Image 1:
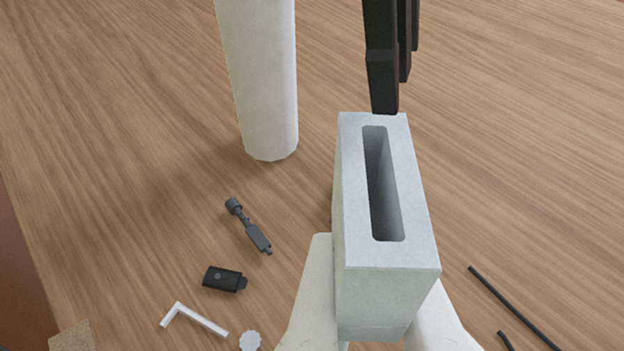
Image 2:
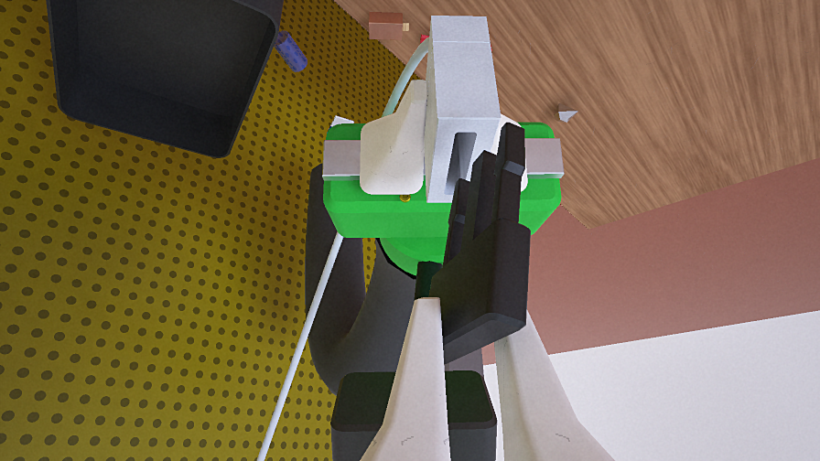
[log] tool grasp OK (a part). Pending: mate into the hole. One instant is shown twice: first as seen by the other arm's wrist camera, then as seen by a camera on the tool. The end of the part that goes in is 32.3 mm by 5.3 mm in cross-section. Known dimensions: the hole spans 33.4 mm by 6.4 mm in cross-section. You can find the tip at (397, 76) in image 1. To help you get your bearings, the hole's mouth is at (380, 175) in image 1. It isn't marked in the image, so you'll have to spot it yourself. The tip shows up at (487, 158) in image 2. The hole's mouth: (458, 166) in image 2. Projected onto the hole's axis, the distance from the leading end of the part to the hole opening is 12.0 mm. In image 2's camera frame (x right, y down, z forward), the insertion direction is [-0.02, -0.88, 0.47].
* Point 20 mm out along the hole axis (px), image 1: (397, 101)

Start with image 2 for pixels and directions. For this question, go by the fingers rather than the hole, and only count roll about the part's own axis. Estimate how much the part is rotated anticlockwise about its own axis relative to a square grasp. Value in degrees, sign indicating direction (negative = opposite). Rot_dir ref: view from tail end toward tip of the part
-19.8

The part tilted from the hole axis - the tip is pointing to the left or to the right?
Right

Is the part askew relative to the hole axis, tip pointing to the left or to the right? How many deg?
Right, 10.5°

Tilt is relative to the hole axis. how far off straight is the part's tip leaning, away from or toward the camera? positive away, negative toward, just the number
+4.9°

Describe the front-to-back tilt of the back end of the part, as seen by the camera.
Leaning toward the camera
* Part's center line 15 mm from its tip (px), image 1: (395, 11)

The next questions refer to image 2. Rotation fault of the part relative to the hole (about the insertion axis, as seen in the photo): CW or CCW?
CW

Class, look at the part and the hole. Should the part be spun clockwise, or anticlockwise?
anticlockwise
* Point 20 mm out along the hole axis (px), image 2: (463, 221)
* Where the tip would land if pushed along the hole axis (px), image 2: (483, 124)
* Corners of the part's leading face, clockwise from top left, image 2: (506, 121), (525, 129), (471, 189), (455, 183)
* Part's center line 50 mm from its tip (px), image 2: (465, 338)

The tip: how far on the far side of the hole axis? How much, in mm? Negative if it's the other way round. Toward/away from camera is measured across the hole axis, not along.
-18.8

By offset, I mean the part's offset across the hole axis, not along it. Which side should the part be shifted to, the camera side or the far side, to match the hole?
The far side, 18.8 mm.
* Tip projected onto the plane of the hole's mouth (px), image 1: (388, 117)

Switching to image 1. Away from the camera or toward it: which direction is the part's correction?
Toward the camera.

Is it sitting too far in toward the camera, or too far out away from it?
Too far out away from it
